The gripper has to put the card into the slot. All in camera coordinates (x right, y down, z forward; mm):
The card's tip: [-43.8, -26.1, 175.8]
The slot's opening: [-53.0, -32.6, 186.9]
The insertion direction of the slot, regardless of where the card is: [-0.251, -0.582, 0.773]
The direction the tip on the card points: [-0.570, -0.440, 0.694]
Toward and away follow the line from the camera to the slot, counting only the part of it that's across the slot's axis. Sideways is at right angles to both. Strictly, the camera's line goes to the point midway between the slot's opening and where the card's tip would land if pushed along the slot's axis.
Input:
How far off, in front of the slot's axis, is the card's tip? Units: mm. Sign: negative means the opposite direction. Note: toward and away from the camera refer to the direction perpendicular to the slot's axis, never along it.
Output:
1.9
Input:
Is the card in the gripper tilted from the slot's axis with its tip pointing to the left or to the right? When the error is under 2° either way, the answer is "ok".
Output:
Left
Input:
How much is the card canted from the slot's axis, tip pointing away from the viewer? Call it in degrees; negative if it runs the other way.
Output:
6
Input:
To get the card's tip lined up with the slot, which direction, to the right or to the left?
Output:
Left
